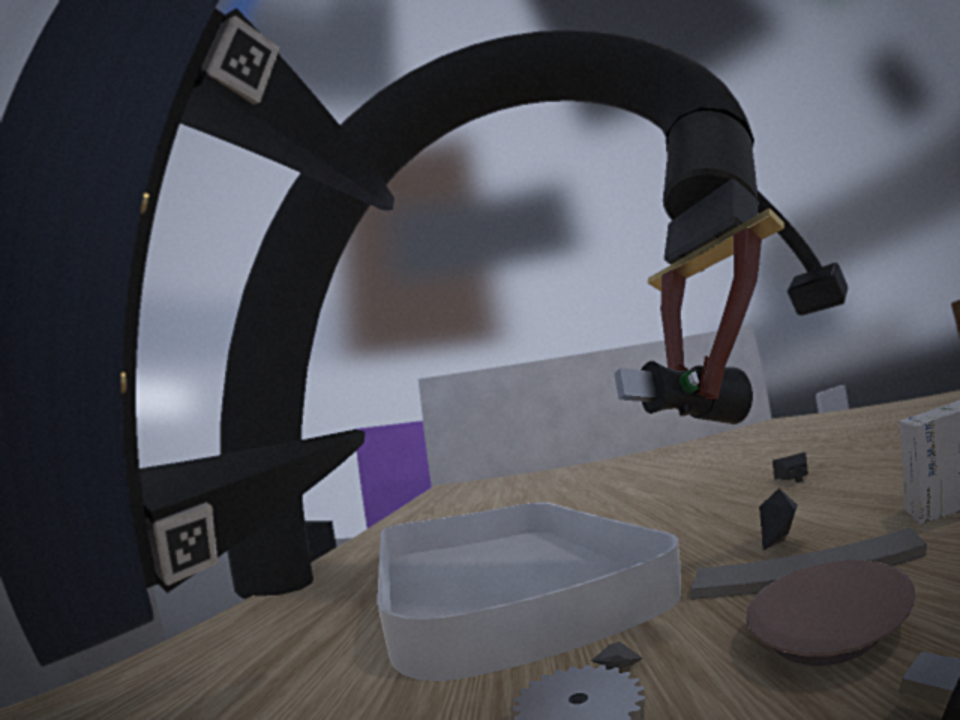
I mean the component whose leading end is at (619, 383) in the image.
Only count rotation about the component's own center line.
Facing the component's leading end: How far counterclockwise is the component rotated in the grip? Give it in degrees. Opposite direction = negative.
18
